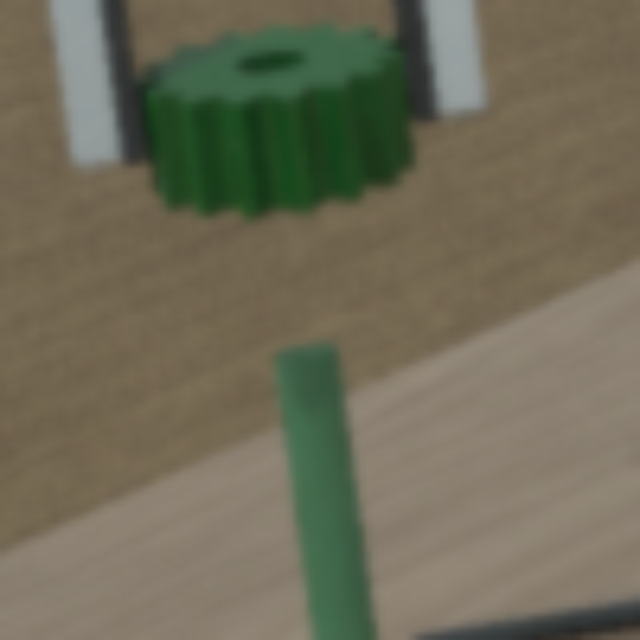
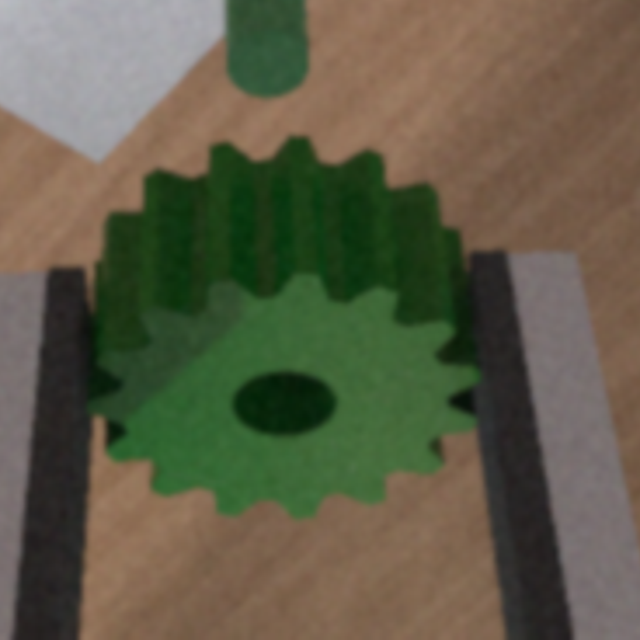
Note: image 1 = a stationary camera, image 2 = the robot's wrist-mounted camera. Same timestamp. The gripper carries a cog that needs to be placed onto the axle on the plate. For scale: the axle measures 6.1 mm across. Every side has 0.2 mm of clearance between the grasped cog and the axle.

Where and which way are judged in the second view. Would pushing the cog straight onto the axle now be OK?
Not yet. Tilt the cog's tail end 7° toward the viewer, pivoting on its leading end. Move the cog 3.0 mm toward the viewer. Then guide it straight on.
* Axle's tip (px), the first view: (305, 351)
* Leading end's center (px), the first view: (285, 176)
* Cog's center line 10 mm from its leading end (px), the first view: (272, 71)
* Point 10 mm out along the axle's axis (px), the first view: (291, 246)
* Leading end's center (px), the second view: (279, 263)
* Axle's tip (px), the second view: (267, 65)
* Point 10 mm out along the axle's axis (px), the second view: (271, 156)
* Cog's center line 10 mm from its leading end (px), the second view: (284, 391)
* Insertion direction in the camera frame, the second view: [-0.01, -0.51, 0.86]
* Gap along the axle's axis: 17.2 mm
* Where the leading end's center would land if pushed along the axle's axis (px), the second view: (272, 97)
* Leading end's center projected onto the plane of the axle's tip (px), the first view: (310, 358)
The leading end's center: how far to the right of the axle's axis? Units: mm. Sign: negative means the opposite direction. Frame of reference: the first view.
0.4
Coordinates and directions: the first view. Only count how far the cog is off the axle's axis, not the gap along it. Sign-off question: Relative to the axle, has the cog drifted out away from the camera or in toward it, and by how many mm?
In toward the camera, 3.0 mm
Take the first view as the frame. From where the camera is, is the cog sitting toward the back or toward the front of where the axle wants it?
front
